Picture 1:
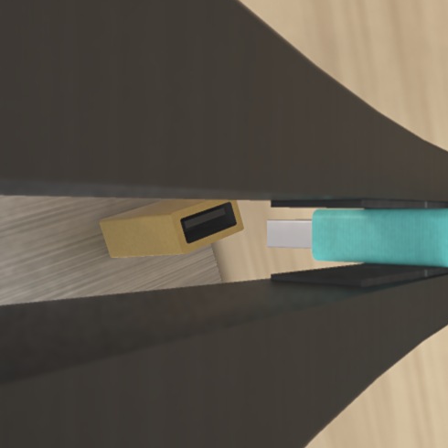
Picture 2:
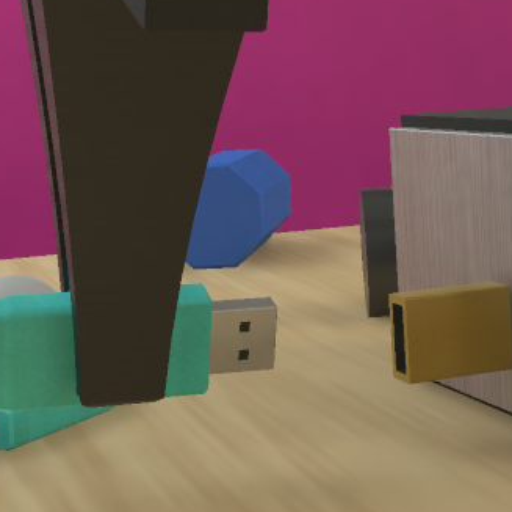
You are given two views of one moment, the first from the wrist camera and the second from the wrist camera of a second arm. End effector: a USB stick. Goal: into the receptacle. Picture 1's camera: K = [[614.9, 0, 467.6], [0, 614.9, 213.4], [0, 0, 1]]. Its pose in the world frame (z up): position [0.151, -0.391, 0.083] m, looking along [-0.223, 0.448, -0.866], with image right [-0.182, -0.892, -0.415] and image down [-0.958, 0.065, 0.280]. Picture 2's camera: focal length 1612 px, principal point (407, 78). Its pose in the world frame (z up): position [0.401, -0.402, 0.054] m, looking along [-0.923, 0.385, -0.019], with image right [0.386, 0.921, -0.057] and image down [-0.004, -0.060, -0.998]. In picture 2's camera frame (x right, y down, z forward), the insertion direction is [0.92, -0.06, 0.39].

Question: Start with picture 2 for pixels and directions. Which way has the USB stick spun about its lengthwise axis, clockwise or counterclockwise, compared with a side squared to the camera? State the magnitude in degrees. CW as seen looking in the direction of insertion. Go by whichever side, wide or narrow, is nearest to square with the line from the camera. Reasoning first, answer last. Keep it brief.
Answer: Across its tip, its midline runs from (271, 364) to (274, 301)
Square to the camera, that would run from (275, 367) to (270, 298)
So it's rolled about 26° clockwise
Answer: clockwise, 26°
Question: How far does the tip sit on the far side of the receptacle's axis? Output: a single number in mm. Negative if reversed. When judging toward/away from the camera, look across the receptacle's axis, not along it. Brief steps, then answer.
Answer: Picture 2: tip at (272, 332), receptacle at (399, 338)
Picture 1: tip at (292, 232), receptacle at (209, 221)
Let g be the gap along the axis, d the offset away from picture 2's camera, and s the offset downward in picture 2
s ≈ -3.8 mm
In picture 2 it looks 22.0 mm out along the axis: 0.93 g + 0.37 d = 22.0
In picture 1 it looks 2.9 mm across the axis (down is positive): 0.92 d - 0.4 s = 2.9
Solving: g = 23.1 mm, d = 1.5 mm
Answer: 1.5
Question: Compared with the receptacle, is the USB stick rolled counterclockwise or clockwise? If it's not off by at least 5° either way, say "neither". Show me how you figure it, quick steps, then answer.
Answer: Across its tip, its midline runs from (271, 364) to (274, 301)
Matched to the receptacle, that would run from (273, 367) to (272, 298)
So it's rolled about 16° clockwise
Answer: clockwise
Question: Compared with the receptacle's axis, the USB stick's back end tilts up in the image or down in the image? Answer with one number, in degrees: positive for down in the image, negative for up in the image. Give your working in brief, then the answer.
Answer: Tip at (272, 332)
30 mm back along its center line: (101, 346)
If it were straight, that would be at (103, 354)
The difference has a component of 8.5 px up in the image
At about 5.98 px/mm, that's 8.5 / 5.98 = 1.4 mm
Its back end leans asin(1.4 / 30) = 3° that way, so its tip points down in the image
Answer: -3
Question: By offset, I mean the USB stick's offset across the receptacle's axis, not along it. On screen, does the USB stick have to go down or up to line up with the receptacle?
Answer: Down
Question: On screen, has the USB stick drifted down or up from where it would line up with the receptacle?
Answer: Up
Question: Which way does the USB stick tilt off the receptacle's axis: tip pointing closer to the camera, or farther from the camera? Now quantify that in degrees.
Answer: closer, 3°
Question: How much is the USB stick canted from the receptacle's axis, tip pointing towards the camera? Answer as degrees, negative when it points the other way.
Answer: 3
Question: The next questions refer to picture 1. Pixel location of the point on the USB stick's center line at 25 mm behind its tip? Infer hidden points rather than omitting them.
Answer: (416, 234)
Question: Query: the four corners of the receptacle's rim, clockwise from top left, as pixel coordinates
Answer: (179, 218), (230, 201), (237, 224), (187, 244)
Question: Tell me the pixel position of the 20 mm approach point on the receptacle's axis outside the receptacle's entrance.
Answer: (289, 215)
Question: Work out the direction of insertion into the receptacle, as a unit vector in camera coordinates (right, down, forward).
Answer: [-0.89, 0.06, 0.45]
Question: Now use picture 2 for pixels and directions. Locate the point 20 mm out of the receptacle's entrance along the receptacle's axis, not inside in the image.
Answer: (294, 352)
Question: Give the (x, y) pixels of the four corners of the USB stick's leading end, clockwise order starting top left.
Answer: (271, 296), (277, 306), (274, 369), (268, 358)
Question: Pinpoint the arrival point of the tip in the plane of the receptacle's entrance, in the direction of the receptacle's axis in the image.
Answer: (393, 317)
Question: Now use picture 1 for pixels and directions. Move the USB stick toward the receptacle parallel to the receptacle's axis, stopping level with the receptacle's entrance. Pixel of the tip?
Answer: (198, 238)
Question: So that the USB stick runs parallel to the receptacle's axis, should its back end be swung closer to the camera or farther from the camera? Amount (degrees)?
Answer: farther, 1°
